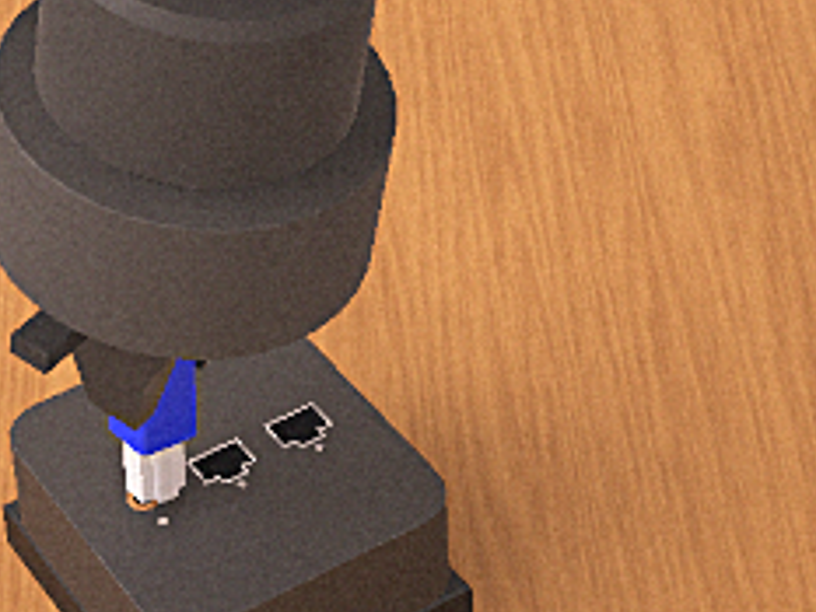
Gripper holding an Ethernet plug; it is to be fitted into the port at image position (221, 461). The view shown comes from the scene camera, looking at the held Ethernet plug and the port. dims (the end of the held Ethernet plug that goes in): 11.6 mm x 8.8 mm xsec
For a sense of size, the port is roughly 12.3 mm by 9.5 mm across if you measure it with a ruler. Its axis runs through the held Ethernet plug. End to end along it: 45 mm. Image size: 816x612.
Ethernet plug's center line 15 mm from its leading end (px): (153, 432)
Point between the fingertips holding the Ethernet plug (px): (154, 379)
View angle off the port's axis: 45°
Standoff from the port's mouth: 2 mm
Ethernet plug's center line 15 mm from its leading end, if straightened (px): (151, 439)
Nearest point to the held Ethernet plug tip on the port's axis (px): (220, 453)
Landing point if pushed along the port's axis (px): (157, 495)
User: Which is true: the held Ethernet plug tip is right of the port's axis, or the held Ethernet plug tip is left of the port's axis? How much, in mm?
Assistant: Left, 15 mm
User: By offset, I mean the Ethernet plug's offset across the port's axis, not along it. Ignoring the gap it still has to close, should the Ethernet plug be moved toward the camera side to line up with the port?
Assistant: No
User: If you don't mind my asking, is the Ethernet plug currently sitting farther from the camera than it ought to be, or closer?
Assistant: closer
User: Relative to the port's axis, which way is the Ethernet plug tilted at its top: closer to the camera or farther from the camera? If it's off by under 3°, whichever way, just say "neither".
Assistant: Farther
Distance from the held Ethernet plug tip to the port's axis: 18 mm
